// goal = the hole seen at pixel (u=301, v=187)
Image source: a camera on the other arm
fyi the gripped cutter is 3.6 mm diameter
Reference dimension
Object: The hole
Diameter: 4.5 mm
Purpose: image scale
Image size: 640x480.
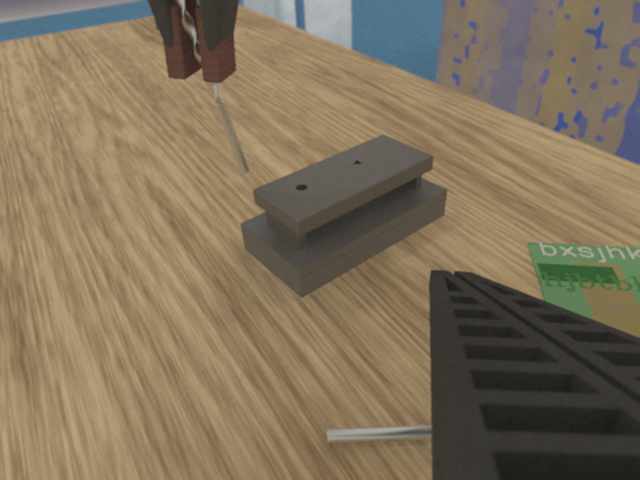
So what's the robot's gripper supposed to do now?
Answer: Tilt the gripped cutter's rear end 10.5° to the right and 3.1° further from the camera, pivoting on its lower end. Move the gripped cutter 20 mm to the right and 6 mm nearer to the camera. Then guide it straight in.

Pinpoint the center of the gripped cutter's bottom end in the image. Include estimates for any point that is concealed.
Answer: [245, 171]

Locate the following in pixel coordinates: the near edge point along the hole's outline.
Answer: [302, 190]

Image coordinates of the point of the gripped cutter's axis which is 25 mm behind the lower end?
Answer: [221, 110]

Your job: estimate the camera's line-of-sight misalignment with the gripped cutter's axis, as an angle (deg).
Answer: 60.0°

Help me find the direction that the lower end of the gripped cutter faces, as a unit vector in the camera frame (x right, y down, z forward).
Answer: [0.22, 0.73, 0.64]

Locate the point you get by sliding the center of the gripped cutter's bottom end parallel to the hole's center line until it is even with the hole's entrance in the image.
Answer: [247, 185]

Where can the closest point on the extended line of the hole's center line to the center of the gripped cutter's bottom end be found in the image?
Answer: [300, 173]
